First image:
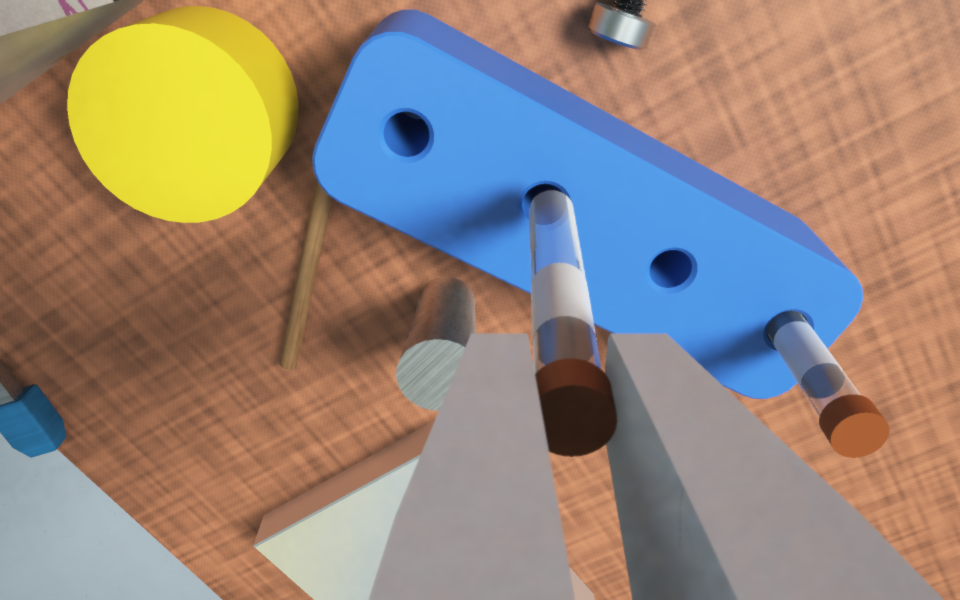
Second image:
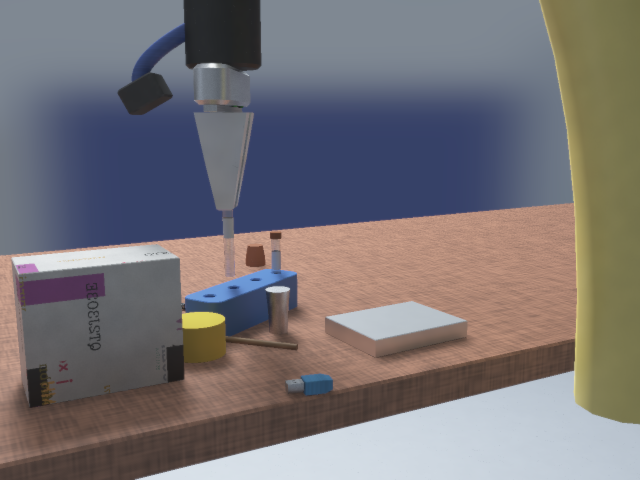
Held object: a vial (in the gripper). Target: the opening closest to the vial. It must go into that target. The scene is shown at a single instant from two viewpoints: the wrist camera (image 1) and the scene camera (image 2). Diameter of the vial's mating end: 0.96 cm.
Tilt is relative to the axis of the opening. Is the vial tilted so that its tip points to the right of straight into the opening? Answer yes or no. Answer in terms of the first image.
yes
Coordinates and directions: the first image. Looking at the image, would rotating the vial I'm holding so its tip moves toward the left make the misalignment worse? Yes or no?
No
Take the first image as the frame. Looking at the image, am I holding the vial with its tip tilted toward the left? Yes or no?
No
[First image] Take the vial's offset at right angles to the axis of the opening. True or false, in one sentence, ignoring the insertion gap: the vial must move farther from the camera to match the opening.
True, it must move farther from the camera.
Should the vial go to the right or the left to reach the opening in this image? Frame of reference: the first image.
The left
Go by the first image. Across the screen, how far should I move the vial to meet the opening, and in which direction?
1.3 mm to the left
